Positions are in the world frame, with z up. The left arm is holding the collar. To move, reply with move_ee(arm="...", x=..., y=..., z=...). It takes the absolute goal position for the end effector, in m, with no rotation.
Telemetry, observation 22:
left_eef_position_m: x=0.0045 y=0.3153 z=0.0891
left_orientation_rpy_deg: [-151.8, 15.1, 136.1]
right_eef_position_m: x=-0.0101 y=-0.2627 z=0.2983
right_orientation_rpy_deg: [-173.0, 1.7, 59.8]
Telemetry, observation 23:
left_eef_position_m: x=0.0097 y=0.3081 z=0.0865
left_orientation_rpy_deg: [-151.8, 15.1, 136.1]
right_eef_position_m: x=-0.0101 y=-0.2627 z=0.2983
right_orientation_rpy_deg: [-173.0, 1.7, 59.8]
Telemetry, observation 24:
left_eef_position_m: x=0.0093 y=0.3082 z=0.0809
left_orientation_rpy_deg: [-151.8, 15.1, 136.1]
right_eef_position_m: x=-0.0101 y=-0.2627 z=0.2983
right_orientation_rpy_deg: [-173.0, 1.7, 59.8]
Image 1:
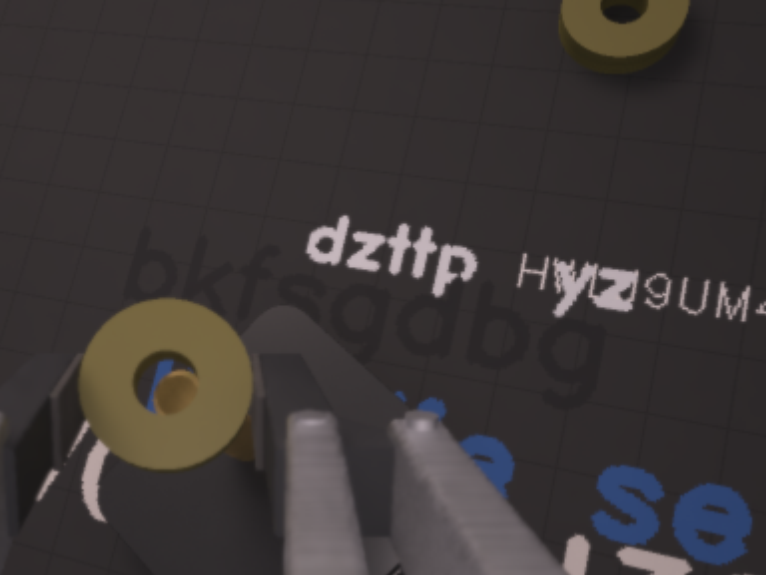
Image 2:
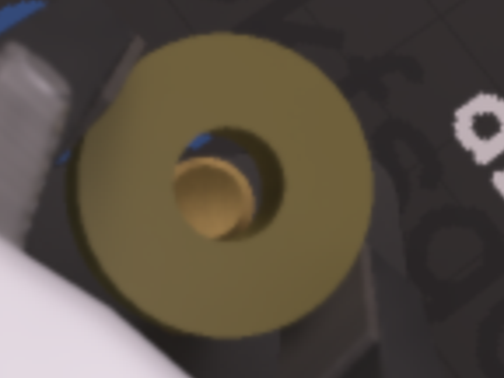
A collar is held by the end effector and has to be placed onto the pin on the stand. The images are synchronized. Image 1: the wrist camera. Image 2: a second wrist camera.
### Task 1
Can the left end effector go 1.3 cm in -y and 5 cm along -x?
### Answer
move_ee(arm="left", x=-0.0407, y=0.2952, z=0.0809)
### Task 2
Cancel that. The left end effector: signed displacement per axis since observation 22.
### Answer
x=0.0048 y=-0.0071 z=-0.0082
